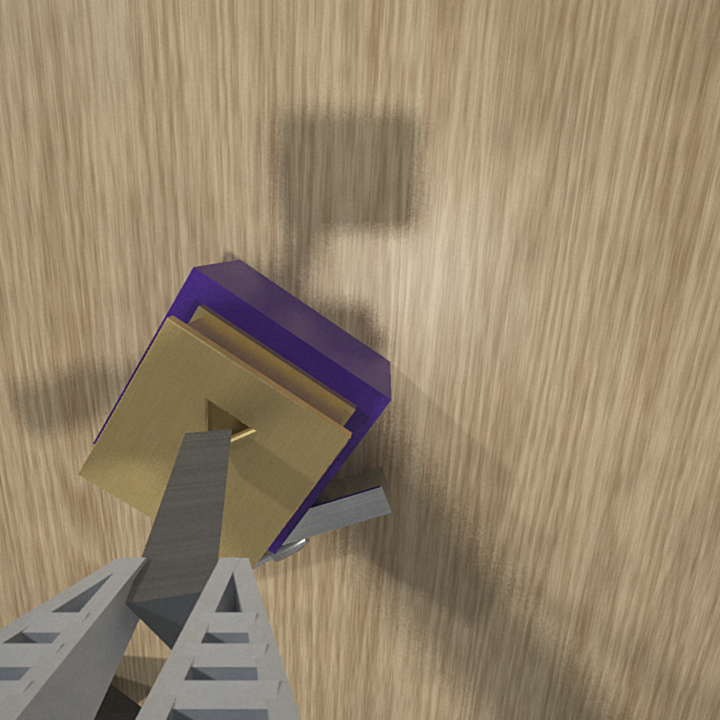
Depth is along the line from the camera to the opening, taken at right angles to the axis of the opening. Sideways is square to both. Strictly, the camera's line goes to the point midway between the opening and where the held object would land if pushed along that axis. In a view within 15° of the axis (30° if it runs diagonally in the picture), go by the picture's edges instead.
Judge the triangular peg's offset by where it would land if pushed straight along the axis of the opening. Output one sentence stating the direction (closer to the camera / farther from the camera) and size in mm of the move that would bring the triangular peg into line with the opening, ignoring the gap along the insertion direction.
Move it 3.6 mm closer to the camera.
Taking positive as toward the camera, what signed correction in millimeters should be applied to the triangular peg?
+3.6 mm
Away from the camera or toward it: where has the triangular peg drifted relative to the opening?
Away from it
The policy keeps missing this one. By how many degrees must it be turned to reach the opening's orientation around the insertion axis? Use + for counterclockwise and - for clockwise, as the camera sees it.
-34°
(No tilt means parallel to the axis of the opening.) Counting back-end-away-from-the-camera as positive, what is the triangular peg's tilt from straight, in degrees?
-11 degrees
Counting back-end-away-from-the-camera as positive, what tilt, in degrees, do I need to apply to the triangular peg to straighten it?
11 degrees
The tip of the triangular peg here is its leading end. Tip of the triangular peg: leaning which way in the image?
Left
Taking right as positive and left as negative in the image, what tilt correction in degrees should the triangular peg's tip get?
11°
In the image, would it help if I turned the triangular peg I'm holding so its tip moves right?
Yes
